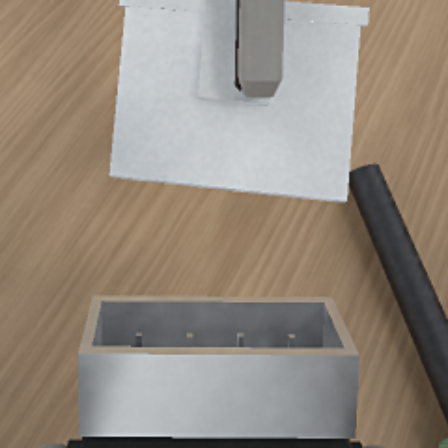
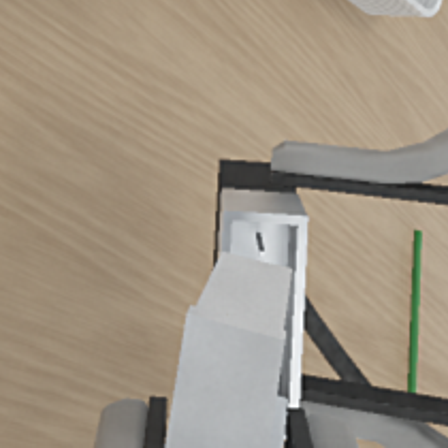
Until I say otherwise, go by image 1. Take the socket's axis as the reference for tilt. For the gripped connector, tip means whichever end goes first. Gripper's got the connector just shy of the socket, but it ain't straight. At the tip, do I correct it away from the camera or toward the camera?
Away
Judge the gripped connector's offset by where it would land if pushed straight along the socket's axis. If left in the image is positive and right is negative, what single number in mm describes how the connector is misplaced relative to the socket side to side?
-1.0 mm
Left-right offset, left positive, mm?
-1.0 mm
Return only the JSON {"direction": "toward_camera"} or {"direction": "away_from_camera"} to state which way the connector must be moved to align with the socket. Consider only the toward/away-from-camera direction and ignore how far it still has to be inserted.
{"direction": "toward_camera"}
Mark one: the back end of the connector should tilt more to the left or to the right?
left
